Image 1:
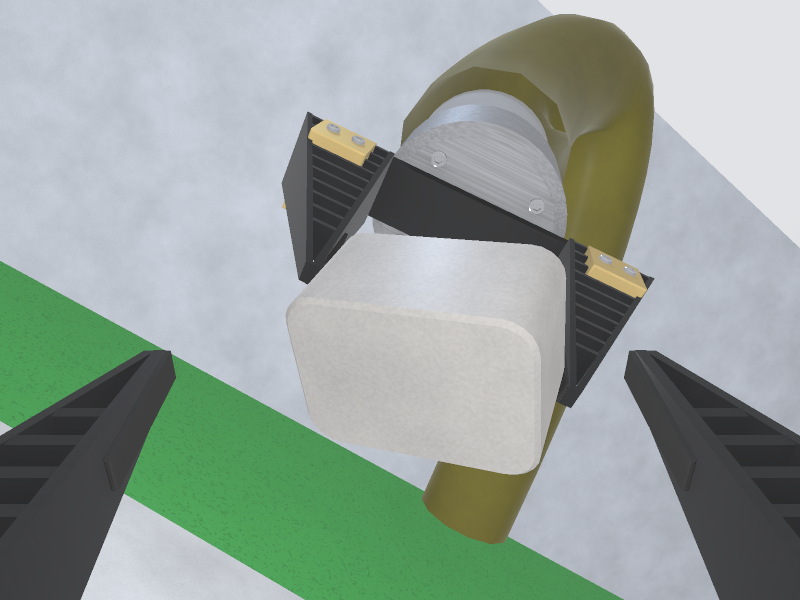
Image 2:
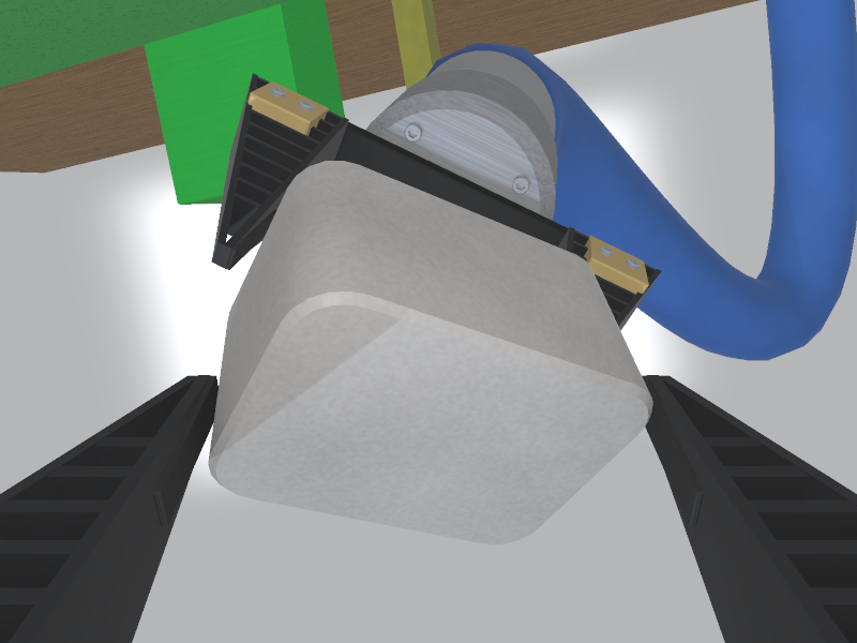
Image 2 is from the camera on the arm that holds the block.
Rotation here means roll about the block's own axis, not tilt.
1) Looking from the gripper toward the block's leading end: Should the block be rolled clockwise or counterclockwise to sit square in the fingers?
Counterclockwise
